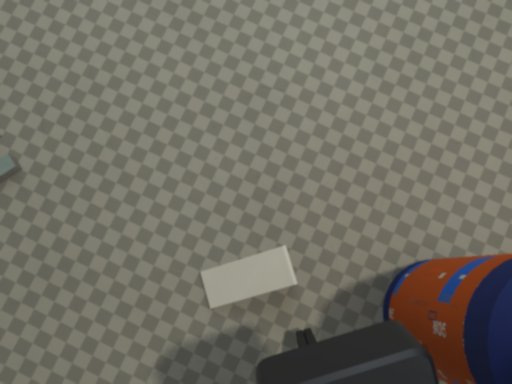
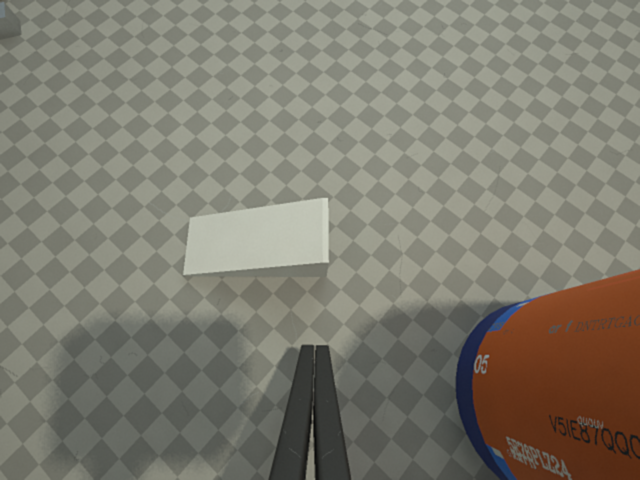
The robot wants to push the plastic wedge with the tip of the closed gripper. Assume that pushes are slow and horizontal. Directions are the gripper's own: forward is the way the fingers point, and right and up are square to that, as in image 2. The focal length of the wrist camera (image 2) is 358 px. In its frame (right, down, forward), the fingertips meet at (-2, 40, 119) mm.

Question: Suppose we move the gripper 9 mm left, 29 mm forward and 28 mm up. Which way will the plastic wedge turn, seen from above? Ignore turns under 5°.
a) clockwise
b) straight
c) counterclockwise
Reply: c

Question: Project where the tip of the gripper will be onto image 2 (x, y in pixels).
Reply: (294, 245)

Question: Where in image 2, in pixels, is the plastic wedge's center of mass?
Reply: (273, 242)
